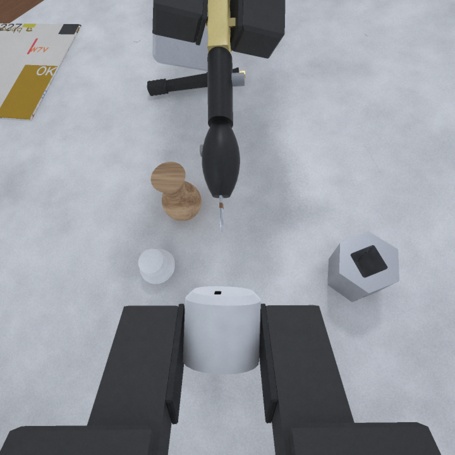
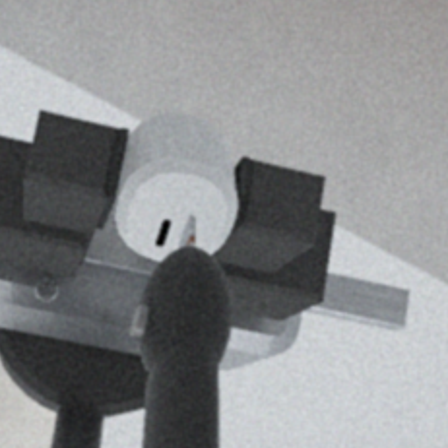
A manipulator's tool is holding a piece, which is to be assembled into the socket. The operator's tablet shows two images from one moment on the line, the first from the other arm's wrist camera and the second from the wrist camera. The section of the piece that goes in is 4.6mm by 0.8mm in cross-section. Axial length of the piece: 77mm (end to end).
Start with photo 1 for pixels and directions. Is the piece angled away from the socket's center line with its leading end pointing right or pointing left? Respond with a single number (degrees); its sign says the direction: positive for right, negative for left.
3
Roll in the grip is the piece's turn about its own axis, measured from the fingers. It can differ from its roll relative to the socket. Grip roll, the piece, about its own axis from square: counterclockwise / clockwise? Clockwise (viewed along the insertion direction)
clockwise
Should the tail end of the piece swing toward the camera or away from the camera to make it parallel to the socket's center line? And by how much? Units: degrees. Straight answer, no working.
0°
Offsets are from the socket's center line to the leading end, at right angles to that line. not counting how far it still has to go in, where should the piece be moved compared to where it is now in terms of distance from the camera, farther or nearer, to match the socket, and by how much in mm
nearer, 12 mm
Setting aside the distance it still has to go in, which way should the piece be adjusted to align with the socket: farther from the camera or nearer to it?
Nearer
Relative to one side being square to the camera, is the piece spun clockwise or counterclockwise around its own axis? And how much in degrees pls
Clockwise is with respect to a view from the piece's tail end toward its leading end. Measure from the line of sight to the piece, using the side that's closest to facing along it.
Hard to tell from this view: probably between 19° clockwise and 10° counterclockwise. A closer look or another angle would help.
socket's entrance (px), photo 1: (217, 292)
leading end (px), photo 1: (221, 231)
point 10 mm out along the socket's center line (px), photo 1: (219, 250)
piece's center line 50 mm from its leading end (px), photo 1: (220, 60)
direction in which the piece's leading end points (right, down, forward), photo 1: [0.01, 1.00, -0.06]
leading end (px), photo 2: (188, 221)
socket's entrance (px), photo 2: (163, 233)
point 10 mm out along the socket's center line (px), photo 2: (163, 271)
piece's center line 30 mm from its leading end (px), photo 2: (182, 372)
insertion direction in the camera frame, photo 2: [-0.02, -0.61, 0.79]
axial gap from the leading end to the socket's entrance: 15 mm
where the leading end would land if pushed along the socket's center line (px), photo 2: (185, 165)
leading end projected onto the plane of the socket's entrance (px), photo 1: (219, 285)
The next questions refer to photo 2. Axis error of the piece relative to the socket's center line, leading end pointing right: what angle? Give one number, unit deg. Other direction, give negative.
2
